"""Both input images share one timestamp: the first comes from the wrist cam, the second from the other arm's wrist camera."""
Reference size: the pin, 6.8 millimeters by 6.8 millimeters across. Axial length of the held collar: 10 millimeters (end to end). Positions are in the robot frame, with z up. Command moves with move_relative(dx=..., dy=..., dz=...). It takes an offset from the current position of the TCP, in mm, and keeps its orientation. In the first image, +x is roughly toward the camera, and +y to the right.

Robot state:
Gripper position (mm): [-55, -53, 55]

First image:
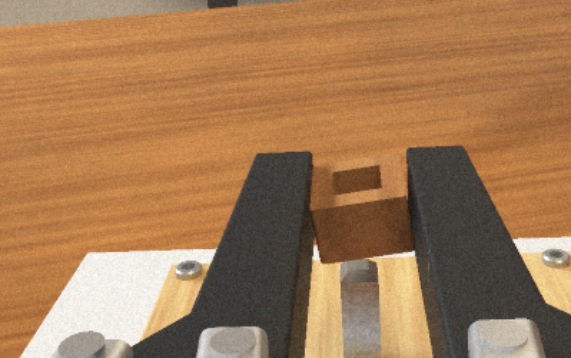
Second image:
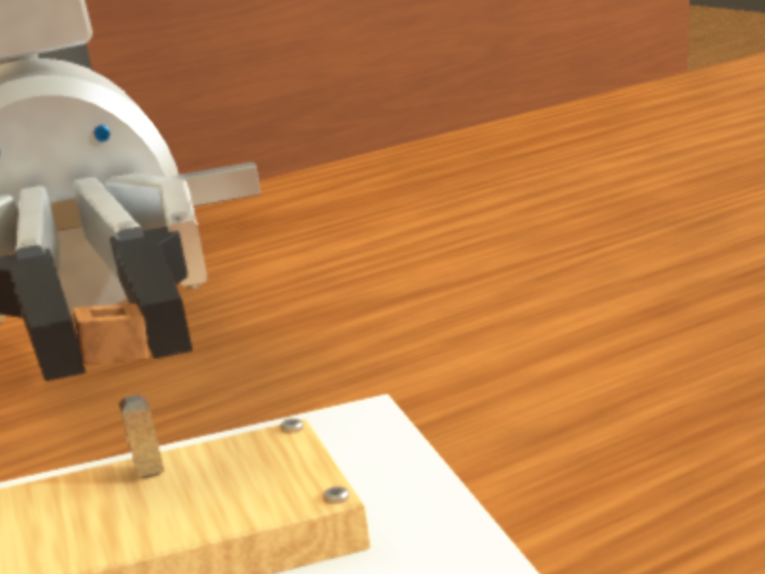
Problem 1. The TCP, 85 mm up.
move_relative(dx=0, dy=0, dz=85)
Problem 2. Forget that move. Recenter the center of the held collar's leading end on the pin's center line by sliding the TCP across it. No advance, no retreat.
move_relative(dx=-7, dy=-2, dz=0)
